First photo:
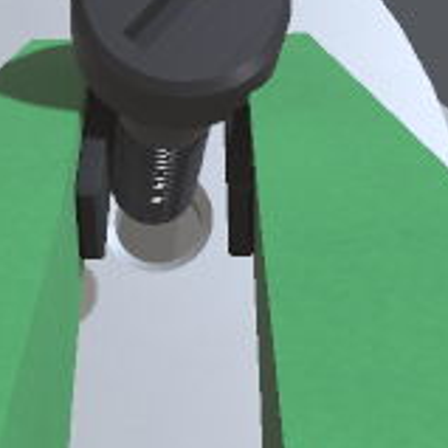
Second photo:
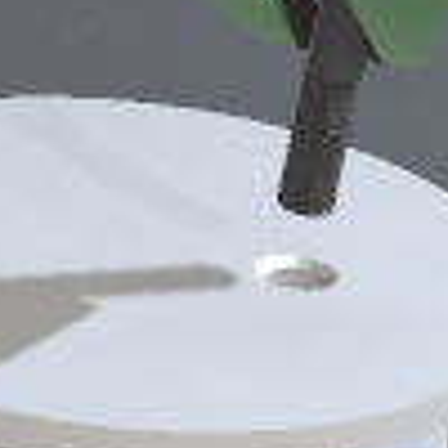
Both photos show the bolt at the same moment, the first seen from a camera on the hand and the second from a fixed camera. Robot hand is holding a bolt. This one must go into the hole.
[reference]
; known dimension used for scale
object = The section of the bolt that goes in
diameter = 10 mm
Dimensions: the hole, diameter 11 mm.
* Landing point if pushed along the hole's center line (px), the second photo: (296, 272)
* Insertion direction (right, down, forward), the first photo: [0.06, 0.31, 0.95]
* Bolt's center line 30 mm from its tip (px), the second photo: (341, 42)
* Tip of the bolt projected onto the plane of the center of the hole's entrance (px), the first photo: (157, 218)
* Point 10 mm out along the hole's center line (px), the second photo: (302, 218)
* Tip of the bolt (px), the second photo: (304, 205)

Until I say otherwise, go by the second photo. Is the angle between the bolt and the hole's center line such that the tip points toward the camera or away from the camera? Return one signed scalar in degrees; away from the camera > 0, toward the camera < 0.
1
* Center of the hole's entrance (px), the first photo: (157, 218)
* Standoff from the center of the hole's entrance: 12 mm

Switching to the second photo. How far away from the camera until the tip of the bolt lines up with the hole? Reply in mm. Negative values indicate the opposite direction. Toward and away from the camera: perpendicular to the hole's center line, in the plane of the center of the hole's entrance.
0

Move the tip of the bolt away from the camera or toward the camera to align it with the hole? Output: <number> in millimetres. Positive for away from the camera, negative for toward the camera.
0

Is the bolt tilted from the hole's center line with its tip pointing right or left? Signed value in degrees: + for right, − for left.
-5

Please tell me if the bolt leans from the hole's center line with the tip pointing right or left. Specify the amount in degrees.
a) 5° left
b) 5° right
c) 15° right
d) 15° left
a
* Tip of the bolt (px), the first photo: (153, 186)
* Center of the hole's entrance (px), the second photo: (296, 272)
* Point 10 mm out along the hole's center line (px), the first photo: (153, 193)

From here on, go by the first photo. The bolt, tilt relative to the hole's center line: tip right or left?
Left
